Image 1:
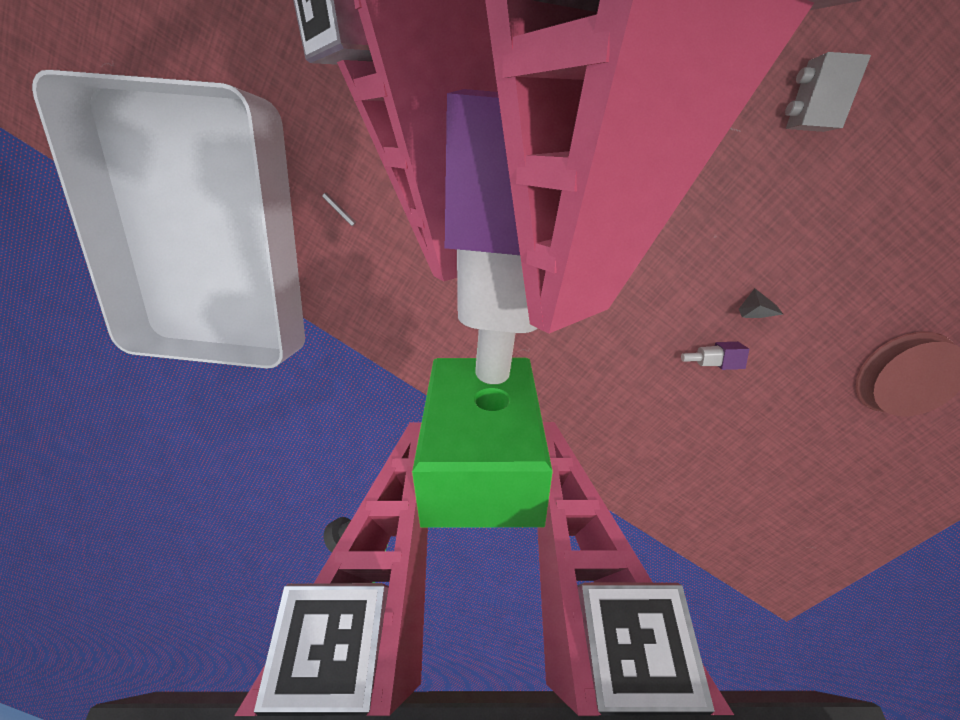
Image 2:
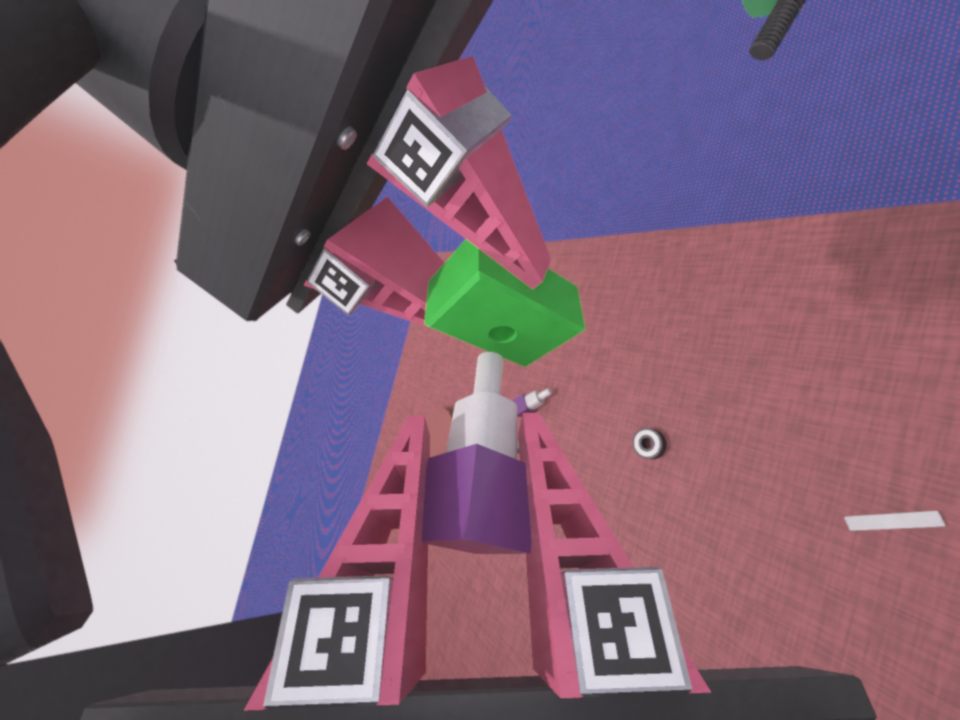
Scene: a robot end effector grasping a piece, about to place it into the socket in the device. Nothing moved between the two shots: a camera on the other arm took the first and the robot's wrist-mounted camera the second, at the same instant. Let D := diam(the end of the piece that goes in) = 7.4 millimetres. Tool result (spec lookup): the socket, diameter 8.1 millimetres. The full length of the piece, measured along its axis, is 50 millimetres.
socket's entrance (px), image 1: (492, 399)
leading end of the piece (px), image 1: (492, 373)
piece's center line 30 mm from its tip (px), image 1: (507, 236)
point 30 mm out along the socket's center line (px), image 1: (493, 281)
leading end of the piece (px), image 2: (490, 358)
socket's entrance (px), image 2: (502, 334)
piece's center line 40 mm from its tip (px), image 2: (475, 501)
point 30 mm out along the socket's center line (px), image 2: (505, 424)
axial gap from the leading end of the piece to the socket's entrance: 11 mm
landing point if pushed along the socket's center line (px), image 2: (490, 328)
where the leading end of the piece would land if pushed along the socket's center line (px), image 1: (491, 412)
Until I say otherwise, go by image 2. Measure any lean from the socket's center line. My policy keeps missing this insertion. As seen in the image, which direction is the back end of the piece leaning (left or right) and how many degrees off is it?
Left, 6 degrees
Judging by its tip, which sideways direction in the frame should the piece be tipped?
Left
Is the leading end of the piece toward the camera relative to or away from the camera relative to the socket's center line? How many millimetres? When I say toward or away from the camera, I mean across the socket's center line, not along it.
toward, 3 mm
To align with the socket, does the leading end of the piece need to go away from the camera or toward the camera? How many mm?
away, 3 mm
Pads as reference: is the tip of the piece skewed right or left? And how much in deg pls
right, 7°
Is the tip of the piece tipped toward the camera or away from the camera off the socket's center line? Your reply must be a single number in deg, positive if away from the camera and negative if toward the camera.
-1
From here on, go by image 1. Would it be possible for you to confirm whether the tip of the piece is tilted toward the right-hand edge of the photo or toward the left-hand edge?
It is tilted toward the left-hand edge.
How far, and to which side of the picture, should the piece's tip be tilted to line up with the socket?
5° to the right
